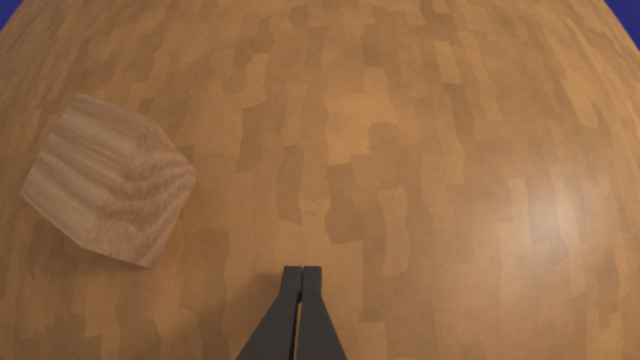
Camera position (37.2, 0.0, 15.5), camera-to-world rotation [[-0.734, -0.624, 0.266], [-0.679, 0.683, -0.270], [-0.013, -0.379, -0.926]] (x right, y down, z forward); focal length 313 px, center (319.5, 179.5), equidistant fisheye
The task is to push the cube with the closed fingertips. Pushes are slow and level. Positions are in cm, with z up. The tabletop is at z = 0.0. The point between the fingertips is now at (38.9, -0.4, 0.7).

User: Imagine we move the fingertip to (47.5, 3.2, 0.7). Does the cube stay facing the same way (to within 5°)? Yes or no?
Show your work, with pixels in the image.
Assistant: The push goes from (303, 272) to (148, 205).
In the image, it goes mostly left.
The center of mass is at (110, 183). Projected to the push's height, it's at (132, 197).
The push's line passes through the center of mass.
Pushing left, through the center of mass, slides it with almost no turn.
Answer: Yes
